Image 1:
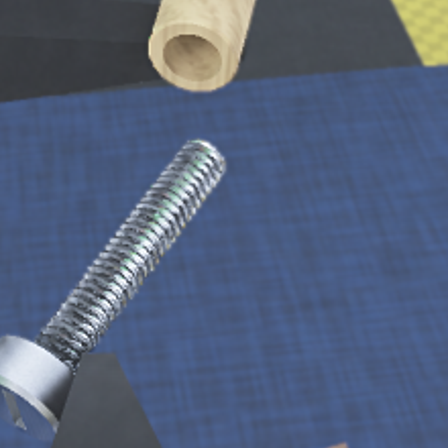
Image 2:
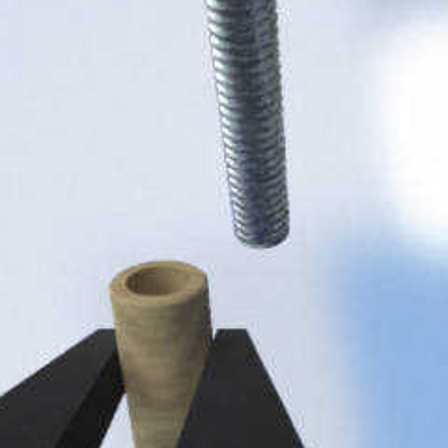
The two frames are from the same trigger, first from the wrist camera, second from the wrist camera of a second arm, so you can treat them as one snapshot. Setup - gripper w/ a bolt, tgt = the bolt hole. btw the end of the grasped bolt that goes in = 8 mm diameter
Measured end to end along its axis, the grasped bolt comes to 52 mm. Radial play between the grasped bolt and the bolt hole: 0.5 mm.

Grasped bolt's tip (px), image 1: (205, 157)
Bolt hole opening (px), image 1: (192, 58)
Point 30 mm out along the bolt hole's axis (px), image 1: (145, 218)
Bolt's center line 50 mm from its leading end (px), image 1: (24, 397)
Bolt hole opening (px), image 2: (158, 280)
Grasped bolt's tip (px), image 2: (262, 231)
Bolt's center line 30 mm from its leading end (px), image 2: (243, 32)
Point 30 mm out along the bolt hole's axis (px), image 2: (130, 57)
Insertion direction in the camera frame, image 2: [0.00, 0.83, 0.55]
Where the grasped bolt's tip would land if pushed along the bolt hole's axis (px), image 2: (264, 267)
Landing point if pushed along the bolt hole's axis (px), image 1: (212, 130)

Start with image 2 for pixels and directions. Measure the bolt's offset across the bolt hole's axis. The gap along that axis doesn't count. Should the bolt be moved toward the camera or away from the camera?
toward the camera

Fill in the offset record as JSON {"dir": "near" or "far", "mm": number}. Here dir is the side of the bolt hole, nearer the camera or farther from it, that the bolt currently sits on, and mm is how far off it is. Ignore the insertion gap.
{"dir": "far", "mm": 1.6}

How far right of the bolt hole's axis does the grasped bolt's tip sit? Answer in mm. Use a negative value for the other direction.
14.8

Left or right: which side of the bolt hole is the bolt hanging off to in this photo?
right

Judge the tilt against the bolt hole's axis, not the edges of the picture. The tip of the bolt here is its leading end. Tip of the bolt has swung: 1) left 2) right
2

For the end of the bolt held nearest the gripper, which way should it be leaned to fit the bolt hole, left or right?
right

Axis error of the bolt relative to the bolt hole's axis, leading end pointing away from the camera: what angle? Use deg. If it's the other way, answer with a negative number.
18

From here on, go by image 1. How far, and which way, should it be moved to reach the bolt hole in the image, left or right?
6.0 mm left

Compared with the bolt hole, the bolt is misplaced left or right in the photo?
Right
